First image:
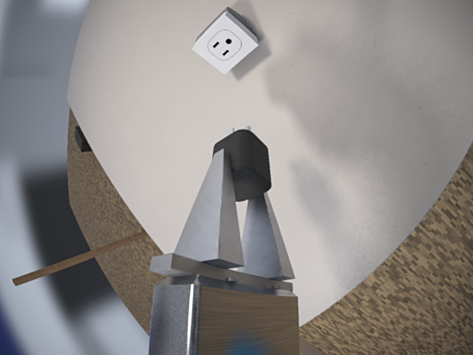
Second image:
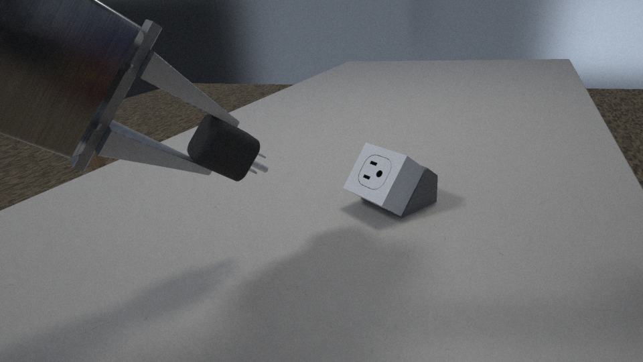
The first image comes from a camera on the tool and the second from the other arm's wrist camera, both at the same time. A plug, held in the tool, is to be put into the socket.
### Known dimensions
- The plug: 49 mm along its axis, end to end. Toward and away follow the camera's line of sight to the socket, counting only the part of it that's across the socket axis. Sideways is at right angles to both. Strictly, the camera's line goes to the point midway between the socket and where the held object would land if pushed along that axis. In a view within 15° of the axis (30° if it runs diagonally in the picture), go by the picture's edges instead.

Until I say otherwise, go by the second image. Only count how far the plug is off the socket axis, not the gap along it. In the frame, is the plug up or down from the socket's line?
It's down from the line in the frame.
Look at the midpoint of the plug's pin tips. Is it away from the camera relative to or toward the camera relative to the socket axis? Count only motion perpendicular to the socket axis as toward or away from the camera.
away
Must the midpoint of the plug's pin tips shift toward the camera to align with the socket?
yes
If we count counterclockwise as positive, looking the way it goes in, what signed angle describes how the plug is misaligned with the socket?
-6°
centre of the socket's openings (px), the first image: (224, 45)
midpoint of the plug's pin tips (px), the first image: (241, 131)
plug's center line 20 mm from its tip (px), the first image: (241, 151)
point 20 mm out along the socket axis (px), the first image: (223, 52)
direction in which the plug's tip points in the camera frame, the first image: [0.02, -0.81, 0.59]
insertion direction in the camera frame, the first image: [0.02, -0.81, 0.59]
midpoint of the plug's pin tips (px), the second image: (262, 166)
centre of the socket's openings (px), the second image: (374, 171)
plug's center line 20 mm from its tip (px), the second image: (240, 155)
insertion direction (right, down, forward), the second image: [0.67, 0.35, 0.65]
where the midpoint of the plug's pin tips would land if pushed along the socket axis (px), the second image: (344, 206)
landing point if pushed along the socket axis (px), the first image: (241, 75)
